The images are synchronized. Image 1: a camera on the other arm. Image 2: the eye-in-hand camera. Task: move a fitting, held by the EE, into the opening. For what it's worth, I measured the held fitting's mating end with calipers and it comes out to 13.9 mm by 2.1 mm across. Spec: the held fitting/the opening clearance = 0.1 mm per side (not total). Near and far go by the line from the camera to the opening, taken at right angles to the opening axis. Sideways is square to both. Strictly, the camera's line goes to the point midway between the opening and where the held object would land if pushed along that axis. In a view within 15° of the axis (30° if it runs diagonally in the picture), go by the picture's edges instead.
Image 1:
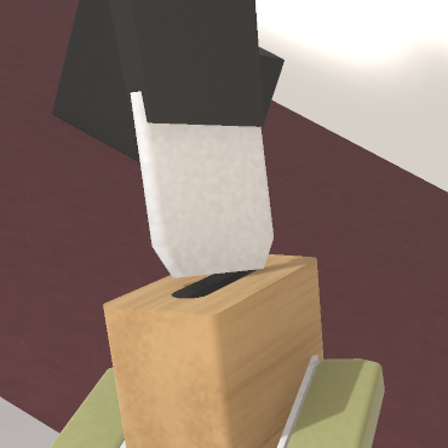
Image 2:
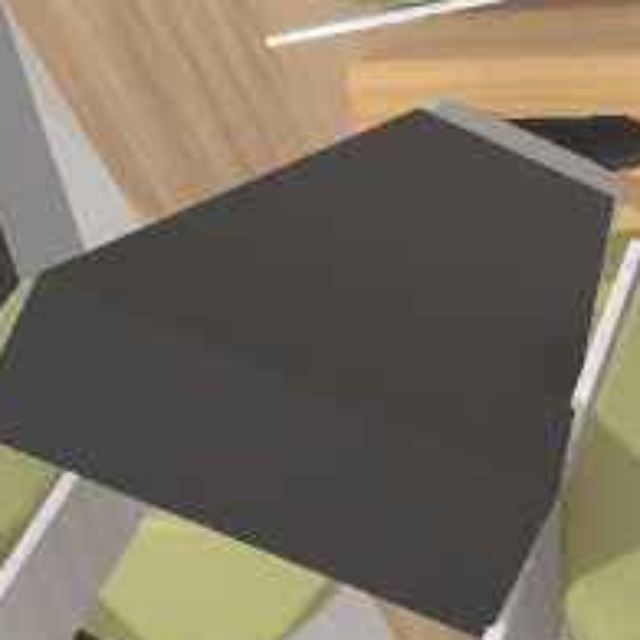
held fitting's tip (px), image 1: (220, 272)
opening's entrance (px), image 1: (221, 279)
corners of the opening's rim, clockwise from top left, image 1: (175, 295), (242, 263), (261, 264), (196, 296)
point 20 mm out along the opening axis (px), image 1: (199, 85)
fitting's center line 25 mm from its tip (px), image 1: (188, 30)
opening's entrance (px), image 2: (535, 145)
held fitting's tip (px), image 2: (532, 147)
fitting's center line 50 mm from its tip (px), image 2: (408, 295)
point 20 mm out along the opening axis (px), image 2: (444, 233)
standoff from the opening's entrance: 0.7 mm
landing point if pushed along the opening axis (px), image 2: (535, 144)
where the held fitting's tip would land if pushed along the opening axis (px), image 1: (220, 279)

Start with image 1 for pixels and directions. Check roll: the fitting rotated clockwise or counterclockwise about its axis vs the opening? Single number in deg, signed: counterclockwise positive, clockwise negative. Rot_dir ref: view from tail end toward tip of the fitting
-29.1

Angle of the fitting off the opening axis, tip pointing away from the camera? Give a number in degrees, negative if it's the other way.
-11.5

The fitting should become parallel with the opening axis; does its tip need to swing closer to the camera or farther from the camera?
farther

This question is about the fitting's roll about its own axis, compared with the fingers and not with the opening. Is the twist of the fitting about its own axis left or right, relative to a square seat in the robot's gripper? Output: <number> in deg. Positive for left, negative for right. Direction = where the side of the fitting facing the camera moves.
28.5

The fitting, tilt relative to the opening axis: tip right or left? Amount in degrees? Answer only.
right, 1.1°

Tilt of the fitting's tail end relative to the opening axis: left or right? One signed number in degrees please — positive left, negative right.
1.1

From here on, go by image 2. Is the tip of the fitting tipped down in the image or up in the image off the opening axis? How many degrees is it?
down, 6.9°

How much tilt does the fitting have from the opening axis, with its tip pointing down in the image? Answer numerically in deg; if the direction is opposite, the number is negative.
6.9
